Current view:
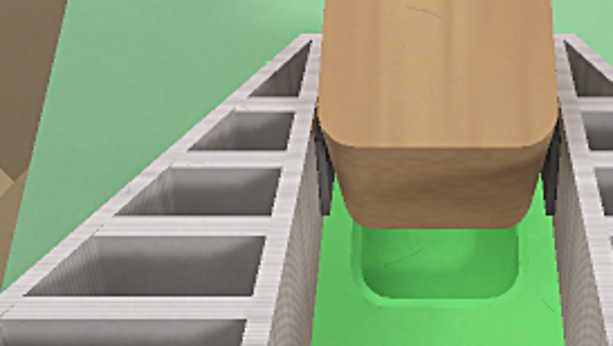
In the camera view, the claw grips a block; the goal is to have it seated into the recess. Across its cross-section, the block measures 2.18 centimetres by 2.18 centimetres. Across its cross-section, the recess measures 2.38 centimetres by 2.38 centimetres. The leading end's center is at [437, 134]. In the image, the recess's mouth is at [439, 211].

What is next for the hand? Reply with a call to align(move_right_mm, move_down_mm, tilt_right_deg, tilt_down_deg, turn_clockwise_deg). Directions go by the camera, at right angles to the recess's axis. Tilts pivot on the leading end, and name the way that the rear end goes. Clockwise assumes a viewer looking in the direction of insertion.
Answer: align(0.4, -0.3, 0, 0, 0)
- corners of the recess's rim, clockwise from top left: [365, 134], [514, 134], [521, 296], [358, 296]
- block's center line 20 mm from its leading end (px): [437, 73]
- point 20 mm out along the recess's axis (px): [440, 174]
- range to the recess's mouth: 16.1 cm
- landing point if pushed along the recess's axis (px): [436, 213]
